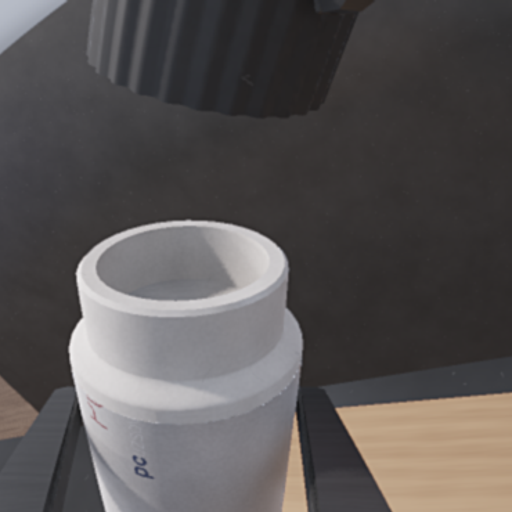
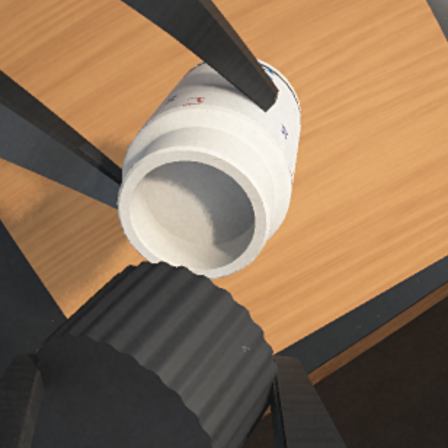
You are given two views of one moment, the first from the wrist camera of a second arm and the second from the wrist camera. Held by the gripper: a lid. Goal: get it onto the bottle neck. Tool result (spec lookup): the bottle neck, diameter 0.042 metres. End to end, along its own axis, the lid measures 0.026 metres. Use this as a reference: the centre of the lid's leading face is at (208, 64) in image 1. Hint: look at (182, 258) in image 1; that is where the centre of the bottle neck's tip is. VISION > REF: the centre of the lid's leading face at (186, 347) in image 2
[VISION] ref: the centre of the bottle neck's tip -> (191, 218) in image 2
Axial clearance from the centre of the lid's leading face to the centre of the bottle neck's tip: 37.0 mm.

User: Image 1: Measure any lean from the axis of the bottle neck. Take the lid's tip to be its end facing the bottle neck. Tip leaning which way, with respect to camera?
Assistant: Away from the camera.
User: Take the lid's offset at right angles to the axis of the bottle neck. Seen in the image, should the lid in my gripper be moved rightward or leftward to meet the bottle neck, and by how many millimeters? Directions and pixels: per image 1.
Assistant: Leftward, 6 mm
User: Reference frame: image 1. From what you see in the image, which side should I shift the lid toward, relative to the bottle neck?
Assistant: The left
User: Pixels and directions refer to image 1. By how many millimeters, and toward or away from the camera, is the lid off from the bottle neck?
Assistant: 12 mm away from the camera.
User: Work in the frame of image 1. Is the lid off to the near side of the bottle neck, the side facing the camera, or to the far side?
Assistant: far
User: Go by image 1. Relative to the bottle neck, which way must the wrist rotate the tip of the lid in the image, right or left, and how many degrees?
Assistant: Right, 12 degrees
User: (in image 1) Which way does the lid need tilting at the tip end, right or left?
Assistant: Right
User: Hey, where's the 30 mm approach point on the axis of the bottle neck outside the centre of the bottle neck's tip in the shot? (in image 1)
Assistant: (176, 108)
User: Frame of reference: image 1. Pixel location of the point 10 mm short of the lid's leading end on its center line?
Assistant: (220, 18)
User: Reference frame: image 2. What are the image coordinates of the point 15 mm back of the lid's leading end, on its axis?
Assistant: (150, 389)
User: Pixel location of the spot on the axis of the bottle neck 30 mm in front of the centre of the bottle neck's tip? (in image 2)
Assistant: (163, 284)
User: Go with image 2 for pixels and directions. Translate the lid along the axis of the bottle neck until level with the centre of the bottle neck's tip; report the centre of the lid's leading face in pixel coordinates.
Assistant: (215, 257)
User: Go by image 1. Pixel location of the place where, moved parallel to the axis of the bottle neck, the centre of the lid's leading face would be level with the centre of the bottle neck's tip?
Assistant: (210, 233)
